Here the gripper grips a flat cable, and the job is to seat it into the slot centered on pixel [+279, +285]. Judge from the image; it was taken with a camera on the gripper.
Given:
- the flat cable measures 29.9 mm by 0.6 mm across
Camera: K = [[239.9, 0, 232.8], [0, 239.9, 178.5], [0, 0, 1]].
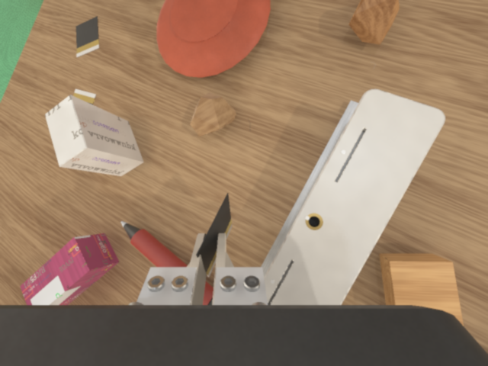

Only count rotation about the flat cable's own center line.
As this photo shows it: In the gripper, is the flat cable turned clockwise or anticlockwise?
clockwise
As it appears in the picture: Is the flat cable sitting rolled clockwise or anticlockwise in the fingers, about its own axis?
clockwise
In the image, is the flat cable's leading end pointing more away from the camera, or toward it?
away
